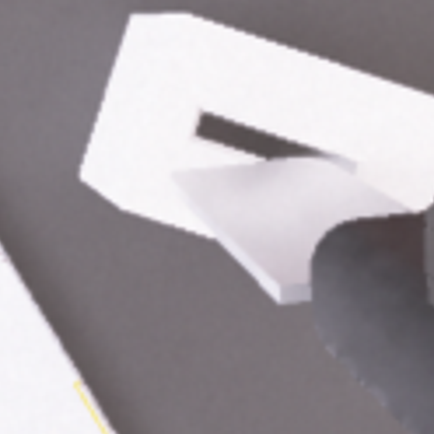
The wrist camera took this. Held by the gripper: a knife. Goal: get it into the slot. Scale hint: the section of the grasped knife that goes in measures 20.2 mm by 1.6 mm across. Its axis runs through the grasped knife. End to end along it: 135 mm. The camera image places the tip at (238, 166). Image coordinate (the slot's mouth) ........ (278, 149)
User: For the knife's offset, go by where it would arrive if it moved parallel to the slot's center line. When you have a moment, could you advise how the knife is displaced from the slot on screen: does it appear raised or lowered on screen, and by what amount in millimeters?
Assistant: Lowered, 2.1 mm

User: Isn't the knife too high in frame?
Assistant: No

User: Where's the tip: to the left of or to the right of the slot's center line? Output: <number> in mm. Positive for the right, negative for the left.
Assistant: -5.8

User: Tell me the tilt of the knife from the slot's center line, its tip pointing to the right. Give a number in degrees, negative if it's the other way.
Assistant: +1

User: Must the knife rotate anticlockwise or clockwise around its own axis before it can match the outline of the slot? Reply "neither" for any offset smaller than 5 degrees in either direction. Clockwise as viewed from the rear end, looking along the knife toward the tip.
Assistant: clockwise

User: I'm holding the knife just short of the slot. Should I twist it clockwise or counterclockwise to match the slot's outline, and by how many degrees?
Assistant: Clockwise, 24 degrees.

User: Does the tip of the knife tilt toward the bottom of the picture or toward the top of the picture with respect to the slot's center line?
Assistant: up
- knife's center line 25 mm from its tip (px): (277, 196)
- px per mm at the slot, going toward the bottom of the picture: 7.6
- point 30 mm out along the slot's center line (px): (337, 167)
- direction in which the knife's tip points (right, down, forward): [-0.13, 0.03, 0.99]

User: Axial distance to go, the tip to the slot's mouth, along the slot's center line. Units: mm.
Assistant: Hard to tell from nearly end-on: roughly 0 to 15 mm. A look from the side would help.
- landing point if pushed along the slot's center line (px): (235, 165)
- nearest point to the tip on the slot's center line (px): (281, 150)
